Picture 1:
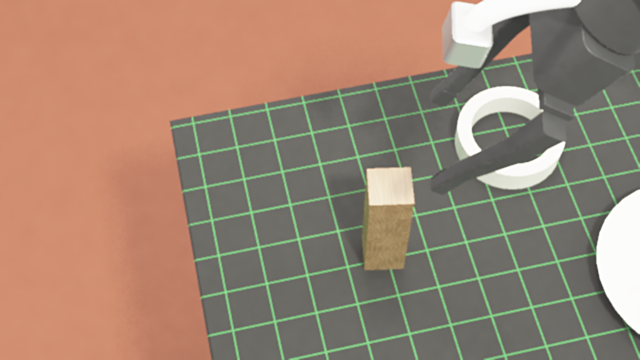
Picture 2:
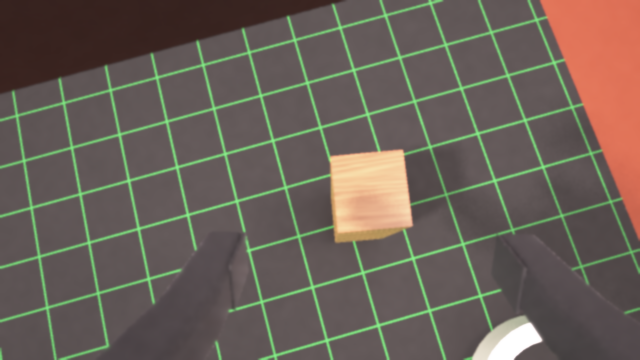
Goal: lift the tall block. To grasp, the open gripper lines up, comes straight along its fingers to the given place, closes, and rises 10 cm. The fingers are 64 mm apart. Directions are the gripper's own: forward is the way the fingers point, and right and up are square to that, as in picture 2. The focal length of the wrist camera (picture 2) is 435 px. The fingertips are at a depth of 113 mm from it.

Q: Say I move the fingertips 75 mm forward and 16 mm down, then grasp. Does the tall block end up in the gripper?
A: No.

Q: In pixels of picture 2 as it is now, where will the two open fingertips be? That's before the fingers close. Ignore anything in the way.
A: [280, 200] and [427, 201]
